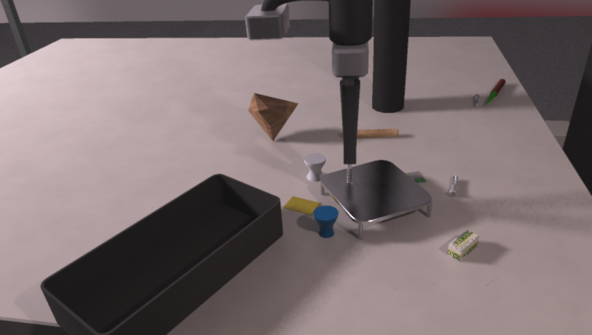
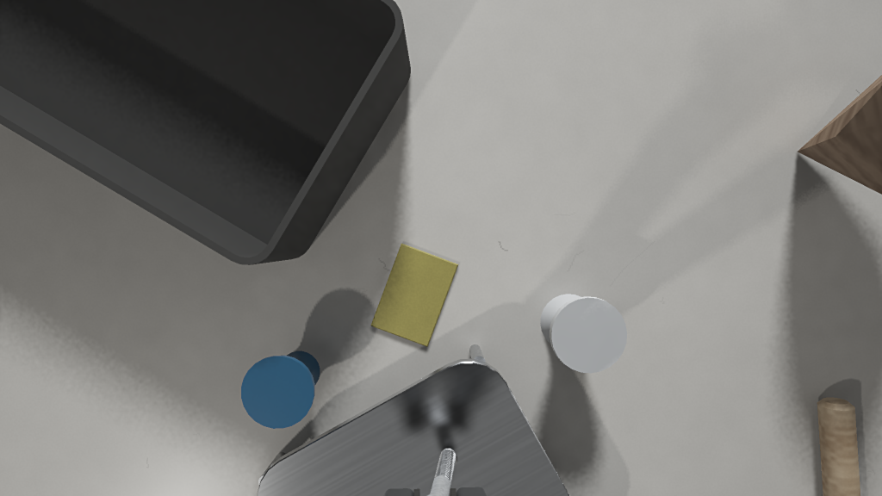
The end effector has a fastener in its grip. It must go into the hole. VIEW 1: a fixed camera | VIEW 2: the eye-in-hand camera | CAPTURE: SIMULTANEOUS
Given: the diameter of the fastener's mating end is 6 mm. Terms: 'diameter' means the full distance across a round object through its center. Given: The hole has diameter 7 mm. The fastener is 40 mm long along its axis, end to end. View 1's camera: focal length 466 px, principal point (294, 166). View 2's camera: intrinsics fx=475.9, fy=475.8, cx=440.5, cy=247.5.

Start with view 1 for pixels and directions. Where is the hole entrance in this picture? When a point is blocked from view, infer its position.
(351, 183)
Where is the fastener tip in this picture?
(349, 181)
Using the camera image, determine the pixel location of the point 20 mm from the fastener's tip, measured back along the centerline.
(349, 168)
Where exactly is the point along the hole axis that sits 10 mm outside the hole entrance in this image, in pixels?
(351, 176)
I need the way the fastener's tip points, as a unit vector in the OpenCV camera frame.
[0.08, 0.78, 0.62]
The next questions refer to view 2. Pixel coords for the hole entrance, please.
(448, 459)
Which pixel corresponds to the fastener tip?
(448, 455)
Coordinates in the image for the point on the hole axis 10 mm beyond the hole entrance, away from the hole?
(448, 471)
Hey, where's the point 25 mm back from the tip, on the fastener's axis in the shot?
(440, 490)
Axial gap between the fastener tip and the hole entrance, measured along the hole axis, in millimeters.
3 mm
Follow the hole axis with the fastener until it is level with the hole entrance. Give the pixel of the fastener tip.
(448, 452)
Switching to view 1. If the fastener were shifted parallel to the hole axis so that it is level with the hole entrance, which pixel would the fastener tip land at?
(349, 183)
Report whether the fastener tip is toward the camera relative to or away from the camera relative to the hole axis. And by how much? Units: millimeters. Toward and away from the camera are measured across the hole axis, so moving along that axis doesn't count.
0 mm
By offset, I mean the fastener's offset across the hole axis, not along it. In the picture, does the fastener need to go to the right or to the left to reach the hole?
It needs to go to the right.
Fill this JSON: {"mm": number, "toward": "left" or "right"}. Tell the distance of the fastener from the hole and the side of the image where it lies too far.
{"mm": 3, "toward": "left"}
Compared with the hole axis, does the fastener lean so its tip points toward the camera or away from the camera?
Away
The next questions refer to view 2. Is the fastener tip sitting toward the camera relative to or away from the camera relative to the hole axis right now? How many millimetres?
Toward, 3 mm
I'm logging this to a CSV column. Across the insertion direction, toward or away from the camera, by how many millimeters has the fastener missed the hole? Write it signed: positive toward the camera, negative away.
3
